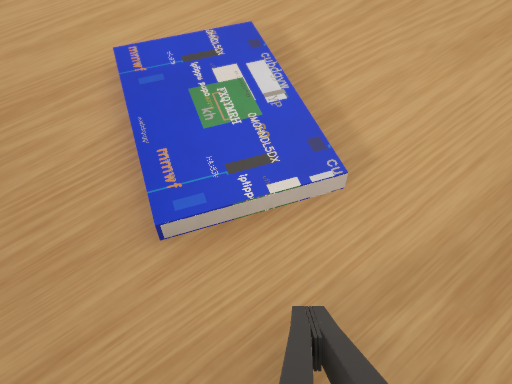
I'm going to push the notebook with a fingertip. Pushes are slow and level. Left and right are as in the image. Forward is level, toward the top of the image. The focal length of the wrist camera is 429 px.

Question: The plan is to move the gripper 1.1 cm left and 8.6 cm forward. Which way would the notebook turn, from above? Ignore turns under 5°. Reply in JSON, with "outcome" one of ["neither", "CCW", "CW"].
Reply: {"outcome": "CCW"}
